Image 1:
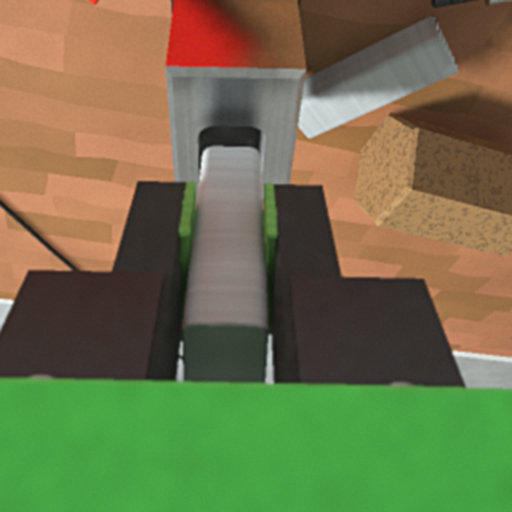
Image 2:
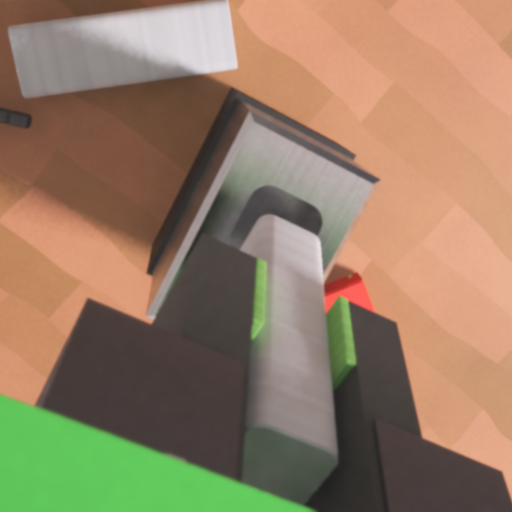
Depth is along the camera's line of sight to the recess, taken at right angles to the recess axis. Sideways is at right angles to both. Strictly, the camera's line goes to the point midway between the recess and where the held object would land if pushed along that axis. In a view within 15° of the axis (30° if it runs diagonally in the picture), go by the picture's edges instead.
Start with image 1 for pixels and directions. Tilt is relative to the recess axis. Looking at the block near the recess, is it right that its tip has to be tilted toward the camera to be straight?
Yes
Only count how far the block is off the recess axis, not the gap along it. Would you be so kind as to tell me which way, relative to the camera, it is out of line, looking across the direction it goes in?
Toward the camera
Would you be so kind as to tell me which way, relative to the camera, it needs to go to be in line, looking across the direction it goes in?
Away from the camera
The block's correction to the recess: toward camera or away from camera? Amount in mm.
Away from camera, 1.4 mm.
